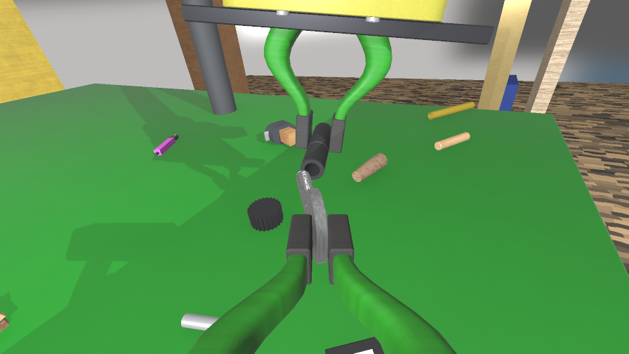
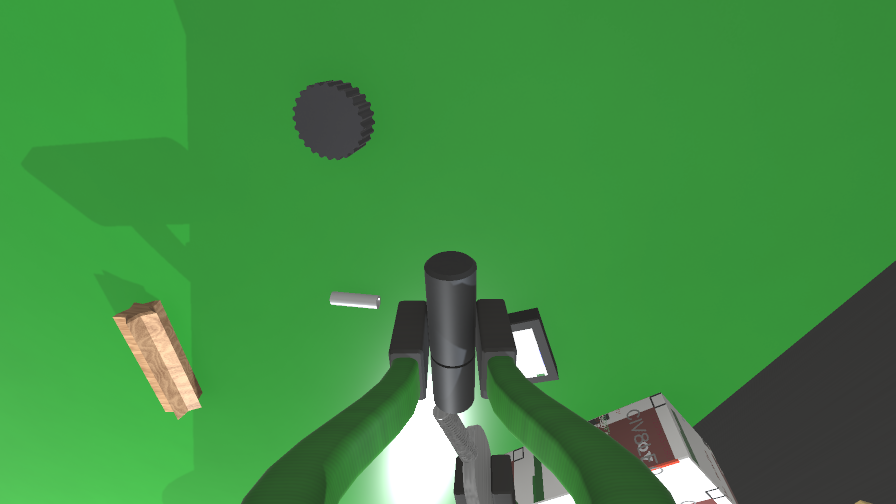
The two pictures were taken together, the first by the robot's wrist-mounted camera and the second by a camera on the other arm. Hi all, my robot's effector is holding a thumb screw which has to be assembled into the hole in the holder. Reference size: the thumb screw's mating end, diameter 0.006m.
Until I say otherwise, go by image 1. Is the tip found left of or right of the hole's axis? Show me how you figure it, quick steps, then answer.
Tip at (302, 175), hole at (312, 169)
Gap along the axis ≈ 5.5 mm
Pushed straight in, it lands at (304, 168)
Its miss has a component of 7.3 px left
Scale that way ≈ 2.23 px/mm
Offset = 7.3 / 2.23 = 3.3 mm
Answer: left
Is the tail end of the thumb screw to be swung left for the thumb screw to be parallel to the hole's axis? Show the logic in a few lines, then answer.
Tip at (302, 175)
30 mm back along its center line: (316, 224)
If it were straight, that would be at (285, 225)
The difference has a component of 28.9 px right
At about 2.96 px/mm, that's 28.9 / 2.96 = 9.8 mm
Its tail end leans asin(9.8 / 30) = 19° that way, so its tip points left
Answer: yes
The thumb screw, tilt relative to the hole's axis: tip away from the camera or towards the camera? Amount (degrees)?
away, 6°
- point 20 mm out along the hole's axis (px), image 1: (303, 197)
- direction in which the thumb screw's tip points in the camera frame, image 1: [-0.19, -0.56, 0.81]
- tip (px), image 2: (442, 409)
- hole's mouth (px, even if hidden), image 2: (453, 395)
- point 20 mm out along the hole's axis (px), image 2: (455, 440)
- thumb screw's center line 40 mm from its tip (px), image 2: (487, 485)
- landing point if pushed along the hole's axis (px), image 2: (441, 396)
